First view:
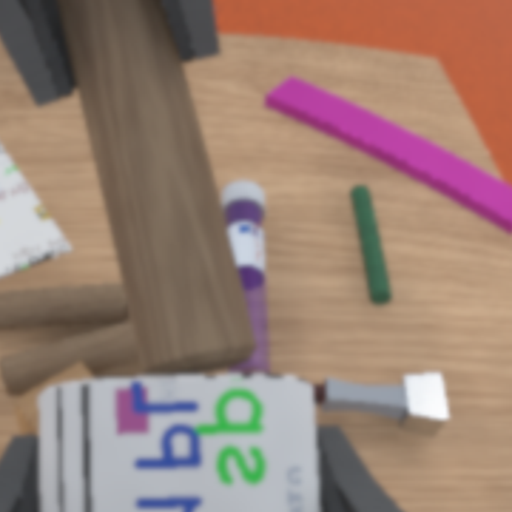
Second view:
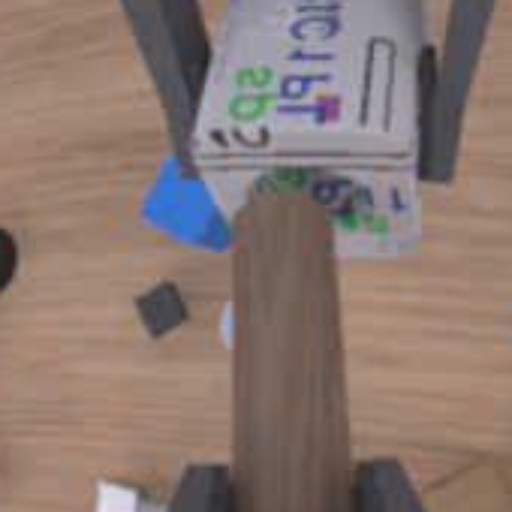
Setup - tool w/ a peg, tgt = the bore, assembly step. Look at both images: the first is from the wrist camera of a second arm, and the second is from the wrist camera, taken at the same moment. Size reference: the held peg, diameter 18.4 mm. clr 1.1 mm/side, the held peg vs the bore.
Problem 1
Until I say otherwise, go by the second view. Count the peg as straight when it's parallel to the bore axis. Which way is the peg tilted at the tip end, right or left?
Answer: Left

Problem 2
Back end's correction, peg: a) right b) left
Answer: b

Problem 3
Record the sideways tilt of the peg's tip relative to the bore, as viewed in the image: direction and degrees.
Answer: Left, 9°

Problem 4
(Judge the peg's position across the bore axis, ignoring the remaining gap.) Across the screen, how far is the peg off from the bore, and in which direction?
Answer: 4.6 mm to the left

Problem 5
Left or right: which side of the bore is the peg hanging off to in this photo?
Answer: left

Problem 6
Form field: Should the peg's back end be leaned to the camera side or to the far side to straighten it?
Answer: The back end should be leaned 9° to the far side.

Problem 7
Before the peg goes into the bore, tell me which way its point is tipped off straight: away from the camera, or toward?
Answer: Away

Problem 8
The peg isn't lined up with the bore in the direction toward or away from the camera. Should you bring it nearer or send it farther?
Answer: Farther

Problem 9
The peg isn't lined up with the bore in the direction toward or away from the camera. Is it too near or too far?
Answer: Too near

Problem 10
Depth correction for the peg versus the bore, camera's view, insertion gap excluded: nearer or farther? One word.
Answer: farther
